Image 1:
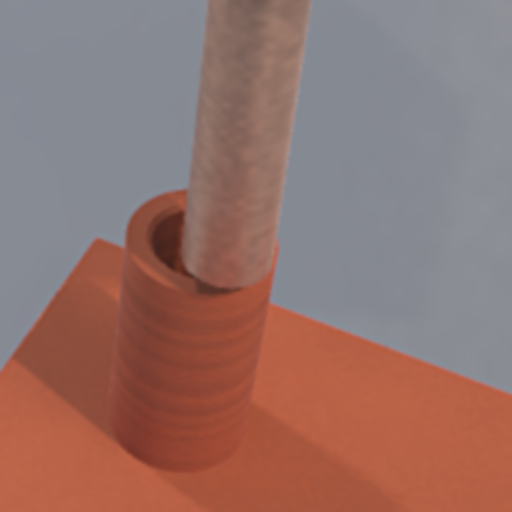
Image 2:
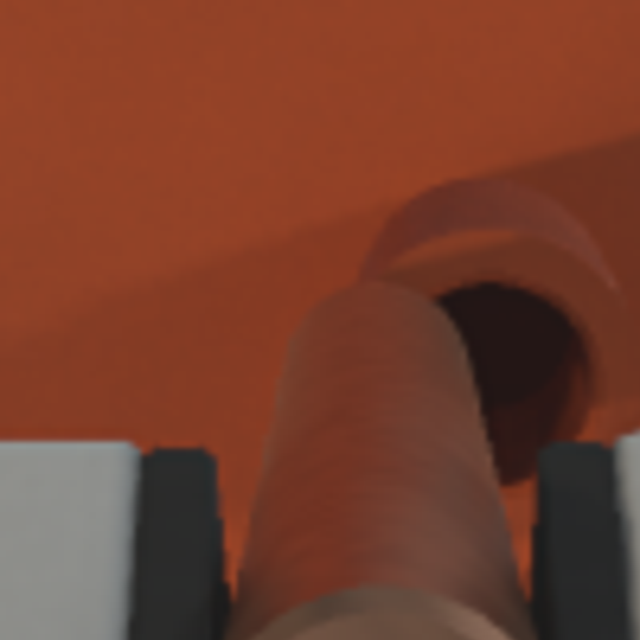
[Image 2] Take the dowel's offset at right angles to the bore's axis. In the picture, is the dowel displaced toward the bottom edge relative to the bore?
No

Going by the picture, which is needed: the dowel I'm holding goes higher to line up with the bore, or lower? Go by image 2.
lower

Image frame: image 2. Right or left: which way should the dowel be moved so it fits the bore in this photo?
right

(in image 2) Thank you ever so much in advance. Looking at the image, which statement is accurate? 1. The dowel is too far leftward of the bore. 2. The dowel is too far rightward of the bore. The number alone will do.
1

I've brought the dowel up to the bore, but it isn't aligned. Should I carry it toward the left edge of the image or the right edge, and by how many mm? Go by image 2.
The right edge, 6 mm

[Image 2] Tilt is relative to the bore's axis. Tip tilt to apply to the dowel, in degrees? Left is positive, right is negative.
-2°

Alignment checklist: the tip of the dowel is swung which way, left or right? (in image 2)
left
